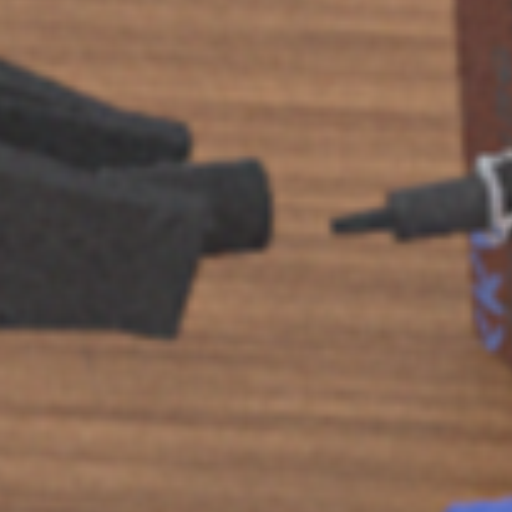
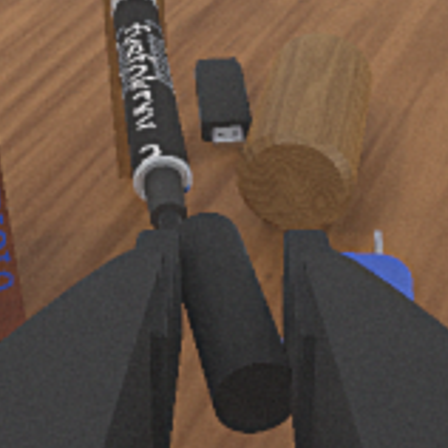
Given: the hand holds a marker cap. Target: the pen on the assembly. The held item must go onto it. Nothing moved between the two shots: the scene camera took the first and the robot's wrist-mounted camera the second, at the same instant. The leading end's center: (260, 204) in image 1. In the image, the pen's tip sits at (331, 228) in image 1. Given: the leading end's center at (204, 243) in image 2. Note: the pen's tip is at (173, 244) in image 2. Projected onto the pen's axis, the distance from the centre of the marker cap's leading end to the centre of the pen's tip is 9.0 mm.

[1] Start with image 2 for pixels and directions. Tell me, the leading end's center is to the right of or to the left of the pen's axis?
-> Right
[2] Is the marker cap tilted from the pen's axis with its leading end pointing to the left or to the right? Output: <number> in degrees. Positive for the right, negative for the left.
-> -4
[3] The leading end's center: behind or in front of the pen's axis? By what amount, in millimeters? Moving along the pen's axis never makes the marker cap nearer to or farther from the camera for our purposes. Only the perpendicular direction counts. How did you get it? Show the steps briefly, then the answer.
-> Image 2: leading end at (204, 243), pen at (173, 244)
Image 1: leading end at (260, 204), pen at (331, 228)
Let g be the gap along the axis, d the offset away from image 2's camera, and s the offset to the right in image 2
s ≈ 4.8 mm
In image 2 it looks 0.6 mm out along the axis: 0.59 g + 0.81 d - 0.02 s = 0.6
In image 1 it looks 7.4 mm out along the axis: 0.98 g + 0.07 d - 0.2 s = 7.4
Solving: g = 8.9 mm, d = -5.6 mm
Final answer: In front, 5.6 mm
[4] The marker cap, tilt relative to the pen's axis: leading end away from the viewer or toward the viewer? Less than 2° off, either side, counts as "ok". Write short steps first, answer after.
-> Leading end at (204, 243)
30 mm back along its center line: (243, 358)
If it were straight, that would be at (232, 377)
The difference has a component of 15.4 px toward the viewer
At about 5.66 px/mm, that's 15.4 / 5.66 = 2.7 mm
Its rear end leans asin(2.7 / 30) = 5° that way, so its leading end points away from the viewer
Final answer: Away
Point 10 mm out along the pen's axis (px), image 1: (246, 242)
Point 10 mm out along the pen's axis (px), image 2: (179, 282)
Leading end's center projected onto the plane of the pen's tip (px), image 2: (197, 210)
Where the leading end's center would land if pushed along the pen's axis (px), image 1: (336, 192)
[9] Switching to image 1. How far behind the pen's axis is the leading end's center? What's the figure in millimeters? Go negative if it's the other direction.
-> -6.4
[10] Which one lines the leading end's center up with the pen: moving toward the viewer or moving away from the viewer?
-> Away
